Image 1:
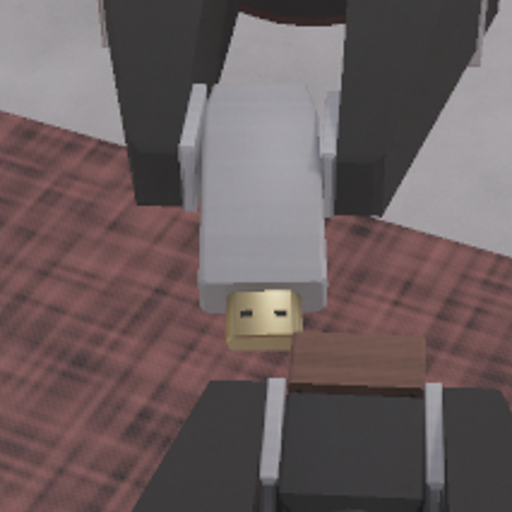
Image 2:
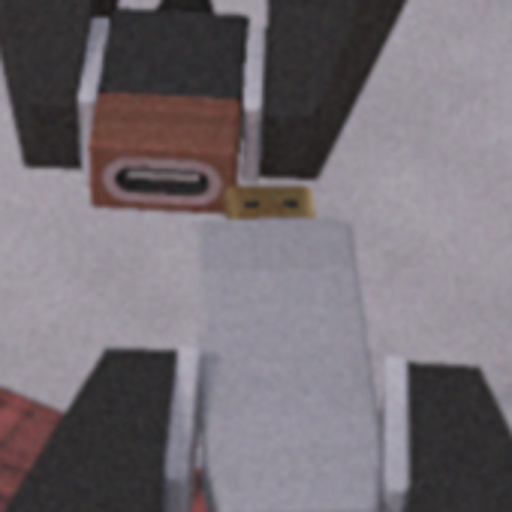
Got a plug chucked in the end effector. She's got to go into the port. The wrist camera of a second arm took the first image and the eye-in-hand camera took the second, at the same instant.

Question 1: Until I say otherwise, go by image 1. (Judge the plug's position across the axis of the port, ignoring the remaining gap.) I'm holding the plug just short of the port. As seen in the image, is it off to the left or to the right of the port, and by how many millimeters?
To the left, 10.1 mm
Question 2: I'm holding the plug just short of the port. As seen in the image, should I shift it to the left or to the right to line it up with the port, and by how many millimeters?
To the right, 10.1 mm
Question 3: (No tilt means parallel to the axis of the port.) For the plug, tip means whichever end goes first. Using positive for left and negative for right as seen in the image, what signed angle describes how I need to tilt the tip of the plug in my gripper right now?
6°
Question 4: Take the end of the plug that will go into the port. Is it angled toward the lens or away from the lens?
Away from the lens
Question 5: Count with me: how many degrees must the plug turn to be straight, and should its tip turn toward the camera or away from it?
3 degrees, toward the camera.
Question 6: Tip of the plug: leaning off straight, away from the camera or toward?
Away
